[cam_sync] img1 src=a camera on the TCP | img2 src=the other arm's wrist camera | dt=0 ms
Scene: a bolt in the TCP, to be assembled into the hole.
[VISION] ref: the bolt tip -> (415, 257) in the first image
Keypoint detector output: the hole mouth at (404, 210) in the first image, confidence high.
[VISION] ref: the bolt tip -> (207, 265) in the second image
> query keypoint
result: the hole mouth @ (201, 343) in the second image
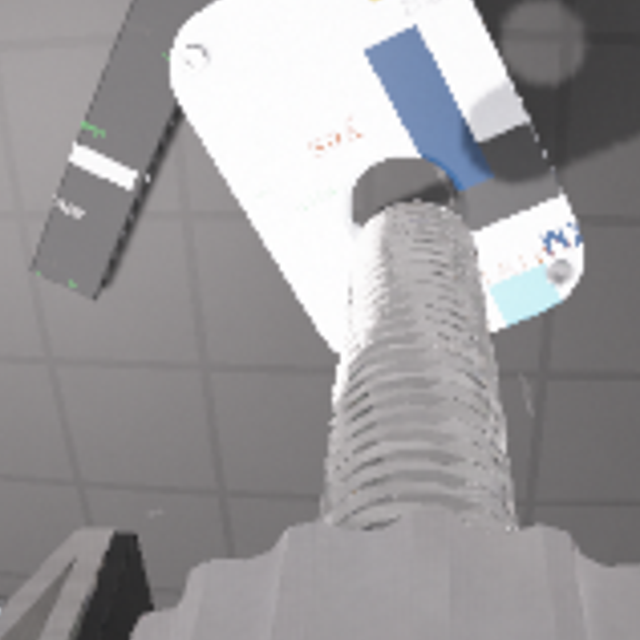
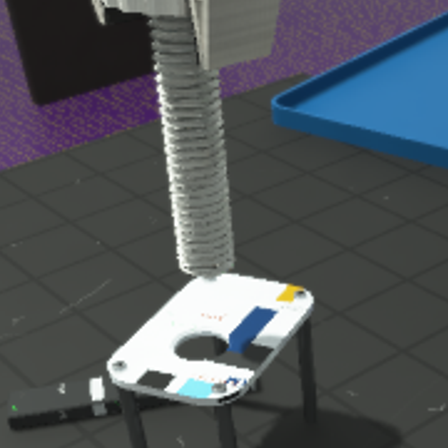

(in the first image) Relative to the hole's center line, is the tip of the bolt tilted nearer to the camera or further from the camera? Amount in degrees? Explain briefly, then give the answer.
If it were straight, the bolt would be seen about 28° from end-on
It's seen about 25° from end-on
Its back end leans 28 - 25 = 3° nearer to the camera, so its tip points further from the camera
Answer: 3° further
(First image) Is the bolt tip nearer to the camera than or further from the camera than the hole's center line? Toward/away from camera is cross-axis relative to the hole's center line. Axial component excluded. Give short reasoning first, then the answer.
The first image: tip at (415, 257), hole at (404, 210)
The second image: tip at (207, 265), hole at (201, 343)
Let g be the gap along the axis, d the offset away from the first image's camera, and s the offset to the right in the first image
s ≈ 2.0 mm
In the first image it looks 5.7 mm out along the axis: 0.42 g + 0.91 d - 0.01 s = 5.7
In the second image it looks 21.4 mm out along the axis: 0.85 g - 0.22 d - 0.48 s = 21.4
Solving: g = 25.0 mm, d = -5.2 mm
Answer: Nearer
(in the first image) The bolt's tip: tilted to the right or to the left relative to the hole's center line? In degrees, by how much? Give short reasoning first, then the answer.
Tip at (415, 257)
50 mm back along its center line: (417, 525)
If it were straight, that would be at (397, 542)
The difference has a component of 18.5 px to the right
At about 12.42 px/mm, that's 18.5 / 12.42 = 1.5 mm
Its back end leans asin(1.5 / 50) = 2° that way, so its tip points to the left
Answer: 2° left
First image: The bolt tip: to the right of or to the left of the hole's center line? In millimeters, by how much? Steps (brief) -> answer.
Tip at (415, 257), hole at (404, 210)
Gap along the axis ≈ 25.0 mm
Pushed straight in, it lands at (420, 178)
Its miss has a component of 13.5 px to the right
Scale that way ≈ 6.74 px/mm
Offset = 13.5 / 6.74 = 2.0 mm
Answer: 2.0 mm right
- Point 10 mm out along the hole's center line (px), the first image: (401, 239)
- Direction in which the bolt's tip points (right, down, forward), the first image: [0.05, -0.45, 0.89]
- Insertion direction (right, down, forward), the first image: [0.08, -0.49, 0.87]
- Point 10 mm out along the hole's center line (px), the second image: (196, 314)
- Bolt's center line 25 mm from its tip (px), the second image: (198, 180)
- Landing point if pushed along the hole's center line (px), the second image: (219, 339)
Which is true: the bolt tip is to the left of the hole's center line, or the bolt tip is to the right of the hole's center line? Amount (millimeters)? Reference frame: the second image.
5.6 mm right
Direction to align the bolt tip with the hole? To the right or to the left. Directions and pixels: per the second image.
Left
